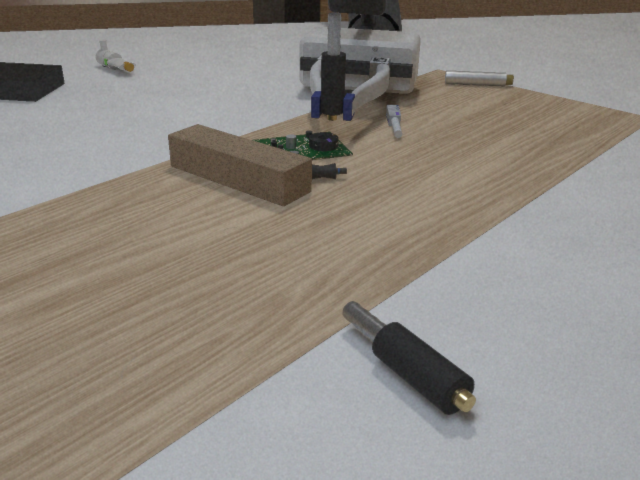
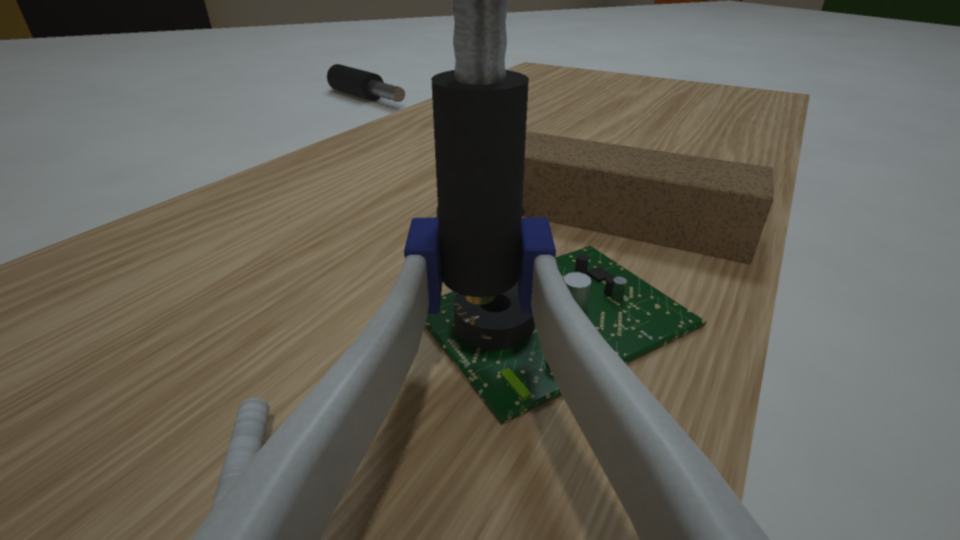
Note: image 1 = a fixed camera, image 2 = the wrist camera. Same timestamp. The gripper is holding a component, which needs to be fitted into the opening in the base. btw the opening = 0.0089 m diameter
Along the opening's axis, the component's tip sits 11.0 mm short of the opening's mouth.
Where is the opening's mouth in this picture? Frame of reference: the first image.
(323, 137)
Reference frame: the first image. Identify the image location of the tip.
(332, 119)
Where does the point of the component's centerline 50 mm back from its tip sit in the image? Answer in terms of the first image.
(333, 54)
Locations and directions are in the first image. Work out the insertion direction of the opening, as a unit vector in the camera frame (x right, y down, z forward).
[-0.02, 0.87, 0.49]
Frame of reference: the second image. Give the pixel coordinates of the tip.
(479, 295)
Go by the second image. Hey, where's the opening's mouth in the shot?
(494, 302)
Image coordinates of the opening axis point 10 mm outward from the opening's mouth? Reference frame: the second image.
(495, 272)
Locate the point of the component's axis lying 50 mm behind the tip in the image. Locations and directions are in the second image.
(480, 82)
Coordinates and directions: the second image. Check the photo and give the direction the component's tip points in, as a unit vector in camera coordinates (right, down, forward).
[0.00, 0.84, 0.55]
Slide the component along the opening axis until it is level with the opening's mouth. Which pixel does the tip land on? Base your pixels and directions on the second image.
(479, 329)
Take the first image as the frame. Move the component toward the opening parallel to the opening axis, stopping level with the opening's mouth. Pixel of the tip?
(331, 132)
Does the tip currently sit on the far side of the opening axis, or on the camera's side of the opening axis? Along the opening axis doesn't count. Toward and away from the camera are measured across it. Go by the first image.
Far side
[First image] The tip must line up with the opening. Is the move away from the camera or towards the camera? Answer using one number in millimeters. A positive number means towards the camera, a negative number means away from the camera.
11
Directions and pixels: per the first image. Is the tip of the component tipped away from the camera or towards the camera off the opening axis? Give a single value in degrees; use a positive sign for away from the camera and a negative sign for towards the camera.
0.0
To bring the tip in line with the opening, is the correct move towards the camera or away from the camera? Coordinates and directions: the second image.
Away
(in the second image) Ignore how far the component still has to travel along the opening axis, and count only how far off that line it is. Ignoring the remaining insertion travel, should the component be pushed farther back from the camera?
Yes.
